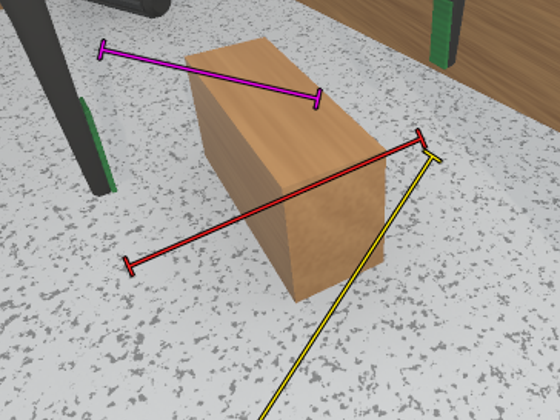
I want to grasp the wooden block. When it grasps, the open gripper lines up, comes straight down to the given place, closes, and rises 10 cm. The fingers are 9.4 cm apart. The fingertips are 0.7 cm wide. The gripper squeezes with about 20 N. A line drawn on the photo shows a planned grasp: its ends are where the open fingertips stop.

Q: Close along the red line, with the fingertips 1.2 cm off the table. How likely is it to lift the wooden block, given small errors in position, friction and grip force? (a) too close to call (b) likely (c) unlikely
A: b
